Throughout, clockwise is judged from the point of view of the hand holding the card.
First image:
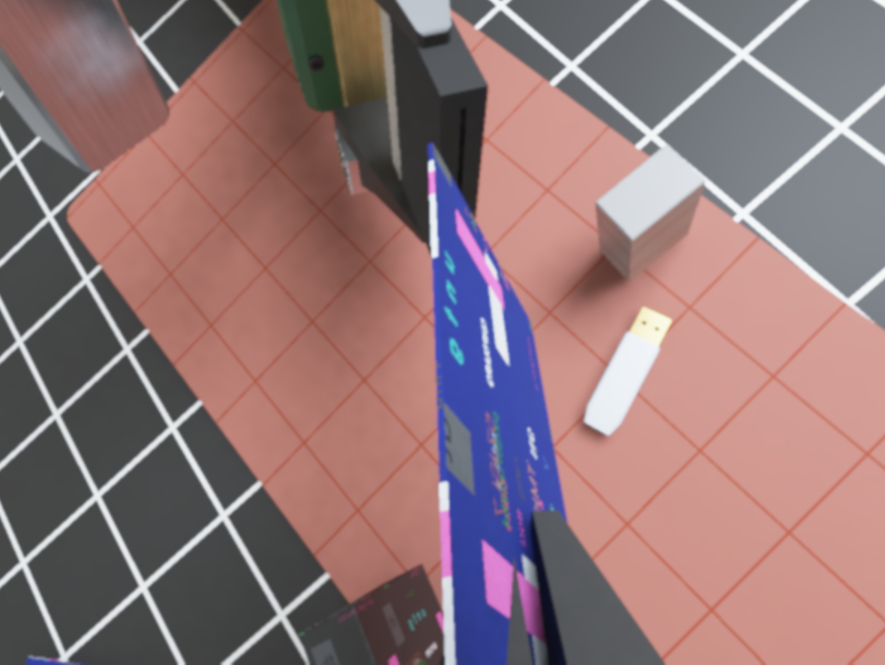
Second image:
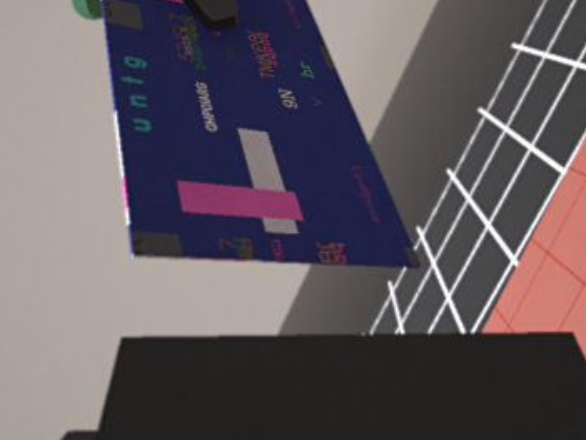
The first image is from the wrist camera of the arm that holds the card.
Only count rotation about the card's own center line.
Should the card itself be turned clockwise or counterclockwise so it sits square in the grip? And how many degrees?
Clockwise, 23°
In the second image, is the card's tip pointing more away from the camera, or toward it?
Toward
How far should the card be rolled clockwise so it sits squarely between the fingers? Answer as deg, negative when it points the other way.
23
